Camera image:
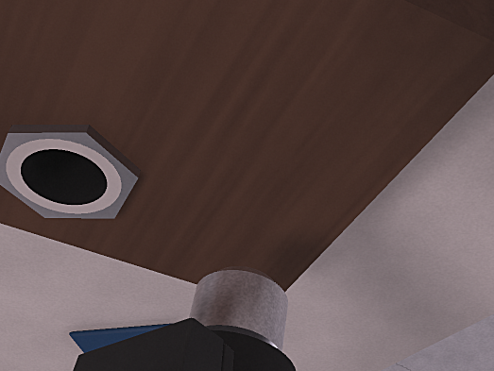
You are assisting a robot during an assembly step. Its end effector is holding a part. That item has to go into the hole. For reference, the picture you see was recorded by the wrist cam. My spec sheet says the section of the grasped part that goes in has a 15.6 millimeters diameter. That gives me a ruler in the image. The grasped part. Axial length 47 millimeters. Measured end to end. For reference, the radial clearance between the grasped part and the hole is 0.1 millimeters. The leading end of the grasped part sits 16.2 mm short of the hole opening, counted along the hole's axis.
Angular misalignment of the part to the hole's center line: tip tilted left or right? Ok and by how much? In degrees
Right, 4°
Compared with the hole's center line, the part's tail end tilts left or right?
Left
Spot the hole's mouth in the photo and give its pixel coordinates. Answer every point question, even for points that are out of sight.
(64, 178)
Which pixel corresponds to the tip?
(244, 285)
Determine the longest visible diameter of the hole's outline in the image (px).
88 px
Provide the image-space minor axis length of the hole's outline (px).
53 px
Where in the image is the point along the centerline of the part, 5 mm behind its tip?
(239, 312)
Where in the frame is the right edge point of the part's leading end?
(275, 293)
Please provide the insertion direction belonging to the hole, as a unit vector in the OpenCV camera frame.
[0.04, -0.61, 0.79]
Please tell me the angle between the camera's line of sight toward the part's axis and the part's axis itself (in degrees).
58°
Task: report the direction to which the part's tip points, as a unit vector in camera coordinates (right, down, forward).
[0.11, -0.58, 0.80]
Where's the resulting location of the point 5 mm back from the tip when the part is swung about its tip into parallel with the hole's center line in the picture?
(241, 313)
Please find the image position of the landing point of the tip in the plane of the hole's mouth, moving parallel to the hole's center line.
(252, 206)
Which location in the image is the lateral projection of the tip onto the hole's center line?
(34, 255)
